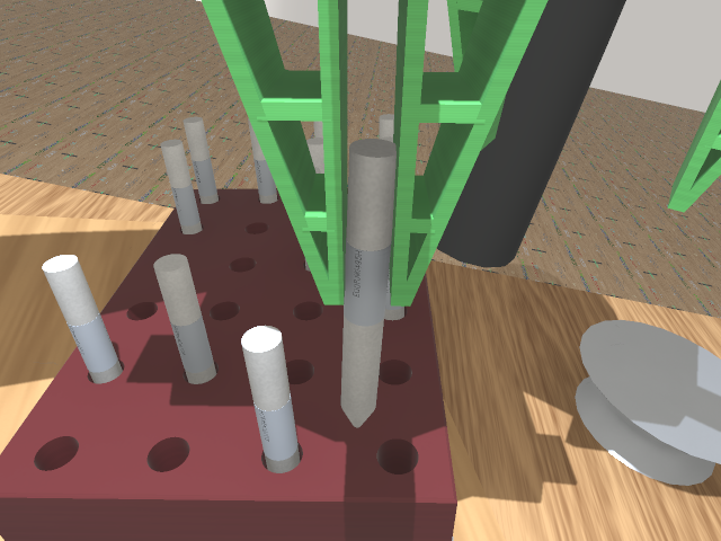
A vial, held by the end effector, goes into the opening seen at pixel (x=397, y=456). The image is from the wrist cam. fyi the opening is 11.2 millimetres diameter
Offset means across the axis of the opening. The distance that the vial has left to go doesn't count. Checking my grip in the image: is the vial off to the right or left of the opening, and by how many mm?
Left, 10.8 mm

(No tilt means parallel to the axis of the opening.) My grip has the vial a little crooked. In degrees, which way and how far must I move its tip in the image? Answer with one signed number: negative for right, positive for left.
-4°

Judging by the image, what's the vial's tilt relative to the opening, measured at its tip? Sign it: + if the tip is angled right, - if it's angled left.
-4°

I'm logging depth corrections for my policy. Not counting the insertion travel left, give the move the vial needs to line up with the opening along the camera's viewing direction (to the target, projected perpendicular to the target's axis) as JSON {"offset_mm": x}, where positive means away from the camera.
{"offset_mm": -3.2}

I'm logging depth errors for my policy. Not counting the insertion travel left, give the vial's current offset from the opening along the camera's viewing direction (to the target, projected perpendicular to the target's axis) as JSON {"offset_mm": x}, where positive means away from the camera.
{"offset_mm": 3.2}

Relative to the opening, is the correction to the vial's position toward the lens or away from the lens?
Toward the lens
